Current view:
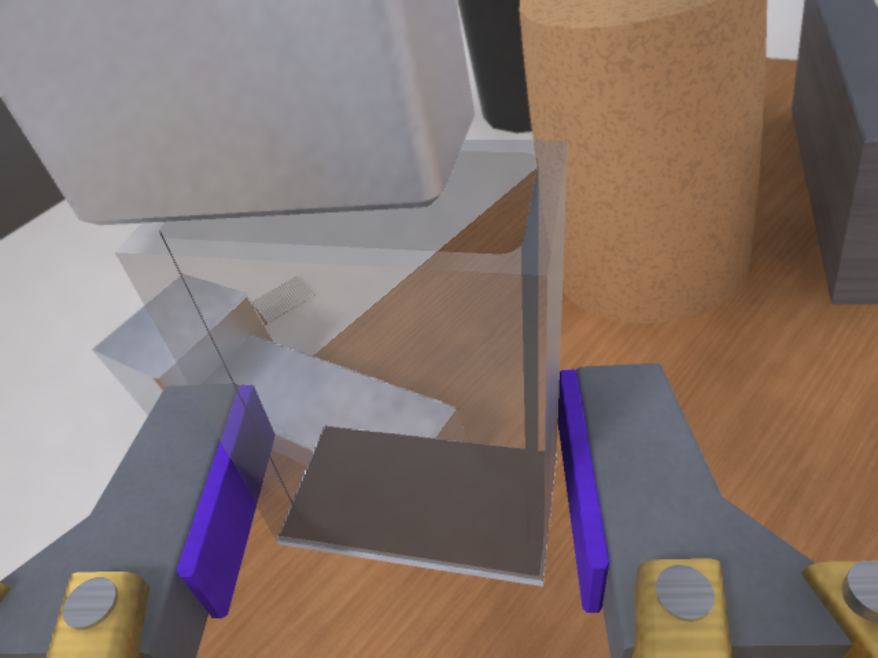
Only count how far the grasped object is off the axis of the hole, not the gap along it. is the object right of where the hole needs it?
no
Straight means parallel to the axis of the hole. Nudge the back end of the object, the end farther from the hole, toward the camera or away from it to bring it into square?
Toward the camera
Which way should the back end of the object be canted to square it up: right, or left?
It should be canted right.
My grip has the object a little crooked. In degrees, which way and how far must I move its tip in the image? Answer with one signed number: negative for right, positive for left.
4°
